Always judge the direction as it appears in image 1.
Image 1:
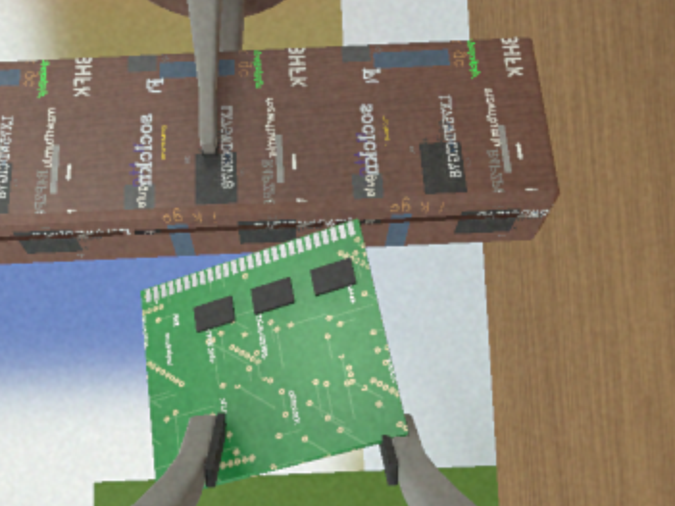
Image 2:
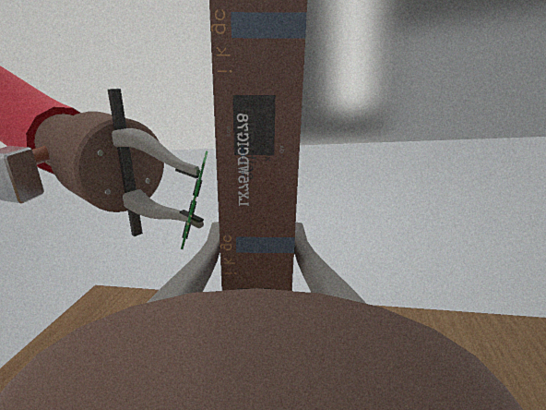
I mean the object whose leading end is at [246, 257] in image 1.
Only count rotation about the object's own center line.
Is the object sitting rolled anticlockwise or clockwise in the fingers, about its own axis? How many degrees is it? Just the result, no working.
17° anticlockwise
